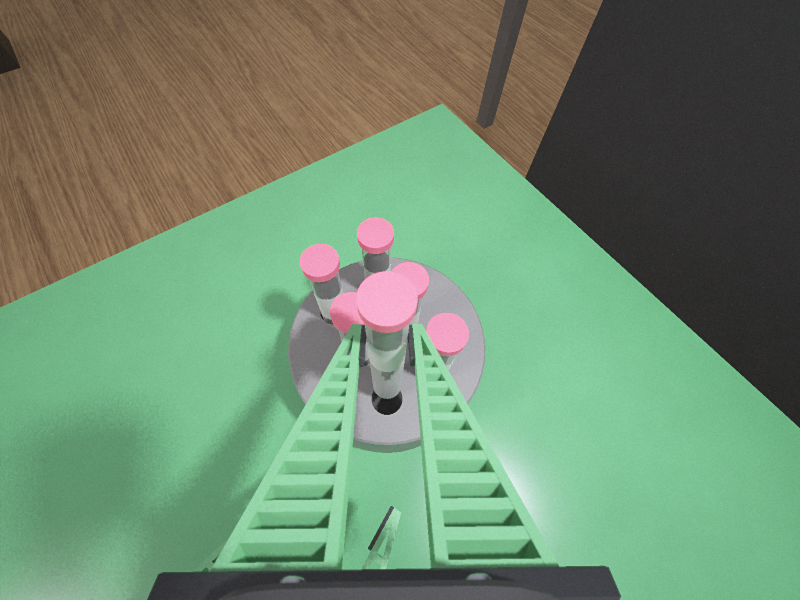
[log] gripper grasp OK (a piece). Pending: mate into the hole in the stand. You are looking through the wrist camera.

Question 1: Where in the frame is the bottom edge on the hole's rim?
(386, 415)
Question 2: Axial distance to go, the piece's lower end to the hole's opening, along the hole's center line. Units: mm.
Unclear from nearly end-on: probably 0 to 18 mm. A side view would help.
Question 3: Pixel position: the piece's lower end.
(387, 384)
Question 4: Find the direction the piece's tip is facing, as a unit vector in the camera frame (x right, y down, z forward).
[-0.02, 0.45, 0.89]
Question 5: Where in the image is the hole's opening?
(387, 398)
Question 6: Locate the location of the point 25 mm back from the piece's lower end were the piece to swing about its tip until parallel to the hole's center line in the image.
(387, 373)
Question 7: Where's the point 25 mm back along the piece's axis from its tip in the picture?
(387, 373)
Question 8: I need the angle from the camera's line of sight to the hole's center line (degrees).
12.0
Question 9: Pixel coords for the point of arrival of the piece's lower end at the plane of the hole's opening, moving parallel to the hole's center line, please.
(387, 387)
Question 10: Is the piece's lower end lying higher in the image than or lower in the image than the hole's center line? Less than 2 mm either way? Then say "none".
Higher
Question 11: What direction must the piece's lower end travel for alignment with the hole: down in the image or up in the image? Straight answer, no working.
Down
